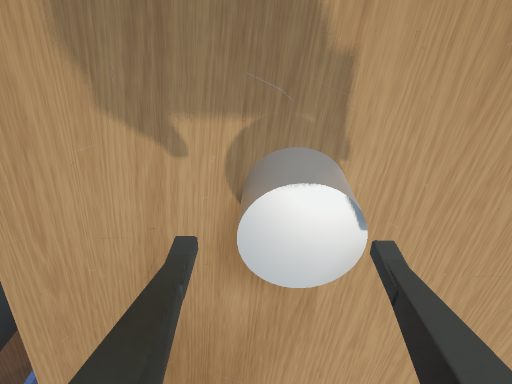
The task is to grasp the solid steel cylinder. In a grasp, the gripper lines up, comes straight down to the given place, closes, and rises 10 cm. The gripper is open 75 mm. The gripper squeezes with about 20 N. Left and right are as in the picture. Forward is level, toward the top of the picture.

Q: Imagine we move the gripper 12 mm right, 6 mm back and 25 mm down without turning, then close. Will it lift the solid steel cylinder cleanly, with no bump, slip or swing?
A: Yes

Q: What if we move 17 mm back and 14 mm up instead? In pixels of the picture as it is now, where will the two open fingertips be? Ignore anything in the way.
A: (195, 294) and (373, 298)
